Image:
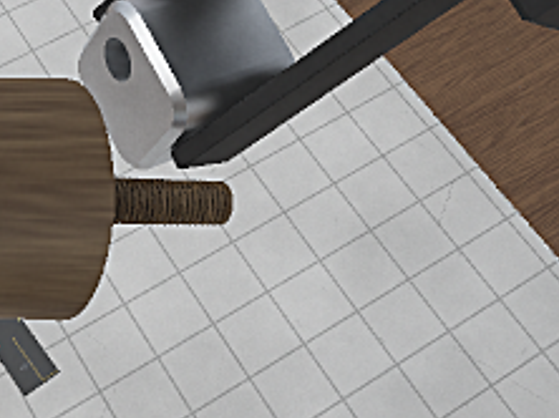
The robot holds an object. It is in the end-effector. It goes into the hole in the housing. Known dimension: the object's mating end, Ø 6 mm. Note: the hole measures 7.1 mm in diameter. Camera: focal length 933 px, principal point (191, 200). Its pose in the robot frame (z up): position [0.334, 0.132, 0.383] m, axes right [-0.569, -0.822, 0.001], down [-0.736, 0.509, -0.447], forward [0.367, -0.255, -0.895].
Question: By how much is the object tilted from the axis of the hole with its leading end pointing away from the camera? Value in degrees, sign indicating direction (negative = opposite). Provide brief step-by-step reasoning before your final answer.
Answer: If it were straight, the object would be seen about 54° from end-on
It's seen about 56° from end-on
Its back end leans 56 - 54 = 2° further from the camera, so its leading end points nearer to the camera
=> -2
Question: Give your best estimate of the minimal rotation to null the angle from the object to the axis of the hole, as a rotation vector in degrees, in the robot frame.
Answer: [-9, -6, 17]
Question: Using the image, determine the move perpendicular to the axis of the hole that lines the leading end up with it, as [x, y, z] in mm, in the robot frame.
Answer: [33.2, 2.7, -7.0]
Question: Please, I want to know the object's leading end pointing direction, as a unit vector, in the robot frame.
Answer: [-0.31, -0.82, -0.48]
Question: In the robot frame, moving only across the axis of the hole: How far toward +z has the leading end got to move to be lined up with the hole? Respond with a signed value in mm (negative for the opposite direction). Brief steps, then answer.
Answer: Move toward the bottom of the picture ≈ -24.2 mm, along [-0.85, 0.19, -0.50]
Move further from the camera ≈ 24.0 mm, along [0.53, 0.30, -0.79]
z: -24.2 × -0.5 + 24.0 × -0.79 = -6.9 mm
=> -6.9
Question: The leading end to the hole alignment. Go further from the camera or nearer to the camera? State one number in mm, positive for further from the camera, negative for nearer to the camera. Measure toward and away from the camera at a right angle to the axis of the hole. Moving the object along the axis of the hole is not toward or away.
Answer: 24.0
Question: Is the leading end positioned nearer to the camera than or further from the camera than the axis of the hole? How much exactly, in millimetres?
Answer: nearer, 24.0 mm
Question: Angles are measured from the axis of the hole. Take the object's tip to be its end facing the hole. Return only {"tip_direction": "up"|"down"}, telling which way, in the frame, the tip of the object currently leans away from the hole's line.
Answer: {"tip_direction": "down"}
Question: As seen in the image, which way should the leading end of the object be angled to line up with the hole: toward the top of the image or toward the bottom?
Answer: top
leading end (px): (221, 203)
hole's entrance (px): (117, 59)
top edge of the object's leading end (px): (220, 181)
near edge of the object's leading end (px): (234, 200)
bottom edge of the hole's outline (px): (125, 81)
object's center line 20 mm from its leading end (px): (84, 200)
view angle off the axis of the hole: 57°
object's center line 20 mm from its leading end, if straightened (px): (97, 255)
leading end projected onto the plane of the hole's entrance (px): (261, 186)
